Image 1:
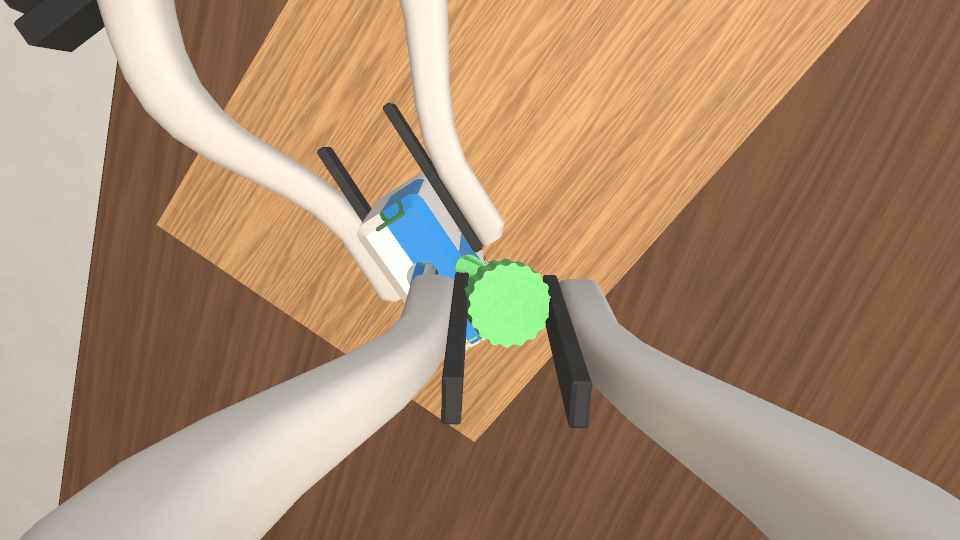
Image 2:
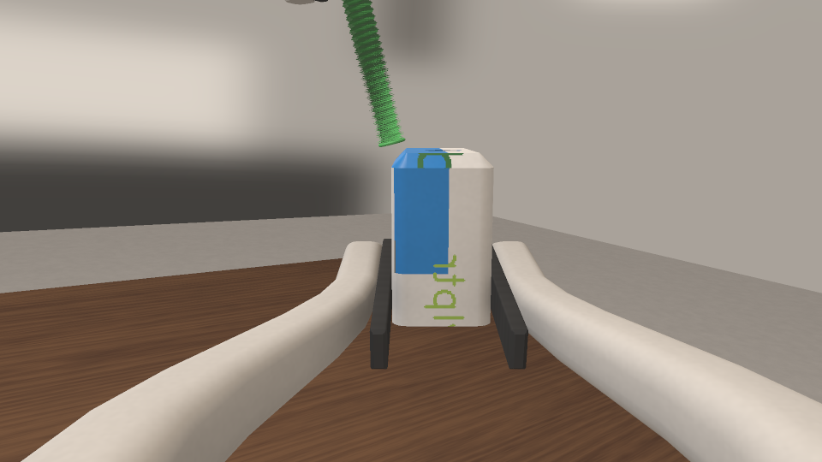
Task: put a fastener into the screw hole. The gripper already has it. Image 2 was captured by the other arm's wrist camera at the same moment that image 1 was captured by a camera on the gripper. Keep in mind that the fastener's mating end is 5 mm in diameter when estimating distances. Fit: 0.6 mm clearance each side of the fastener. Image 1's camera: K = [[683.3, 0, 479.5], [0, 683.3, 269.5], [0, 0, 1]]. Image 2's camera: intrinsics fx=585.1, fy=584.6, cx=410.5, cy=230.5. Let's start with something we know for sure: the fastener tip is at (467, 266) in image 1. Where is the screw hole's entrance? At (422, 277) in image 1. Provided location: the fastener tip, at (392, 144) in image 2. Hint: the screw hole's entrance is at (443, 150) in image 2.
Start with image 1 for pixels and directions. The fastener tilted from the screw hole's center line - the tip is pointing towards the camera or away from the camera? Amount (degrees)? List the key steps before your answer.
Tip at (467, 266)
30 mm back along its center line: (499, 295)
If it were straight, that would be at (463, 327)
The difference has a component of 35.1 px towards the camera
At about 6.21 px/mm, that's 35.1 / 6.21 = 5.7 mm
Its tail end leans asin(5.7 / 30) = 11° that way, so its tip points away from the camera
So: 11° away
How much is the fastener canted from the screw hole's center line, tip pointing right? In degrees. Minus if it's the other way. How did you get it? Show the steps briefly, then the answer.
Tip at (467, 266)
30 mm back along its center line: (499, 295)
If it were straight, that would be at (463, 327)
The difference has a component of 30.0 px right
At about 6.64 px/mm, that's 30.0 / 6.64 = 4.5 mm
Its tail end leans asin(4.5 / 30) = 9° that way, so its tip points left
So: -9
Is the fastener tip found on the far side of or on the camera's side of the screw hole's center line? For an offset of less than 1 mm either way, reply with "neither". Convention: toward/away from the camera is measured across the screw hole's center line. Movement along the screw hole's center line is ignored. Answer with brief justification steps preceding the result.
Image 1: tip at (467, 266), screw hole at (422, 277)
Image 2: tip at (392, 144), screw hole at (443, 150)
Let g be the gap along the axis, d the offset away from image 1's camera, and s the offset to the right in image 1
s ≈ 8.2 mm
In image 1 it looks -4.1 mm out along the axis: 0.33 g + 0.94 d - 0.09 s = -4.1
In image 2 it looks 1.1 mm out along the axis: 1.0 g + 0.02 d + 0.02 s = 1.1
Solving: g = 1.0 mm, d = -3.9 mm
So: Camera's side
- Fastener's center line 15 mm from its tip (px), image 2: (370, 55)
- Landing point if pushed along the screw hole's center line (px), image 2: (392, 149)
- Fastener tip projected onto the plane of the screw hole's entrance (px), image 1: (467, 265)
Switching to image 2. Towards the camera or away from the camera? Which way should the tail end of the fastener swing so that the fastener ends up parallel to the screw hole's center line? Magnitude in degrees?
2° away
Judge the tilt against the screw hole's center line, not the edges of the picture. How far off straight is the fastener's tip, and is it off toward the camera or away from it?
2°, away from the camera
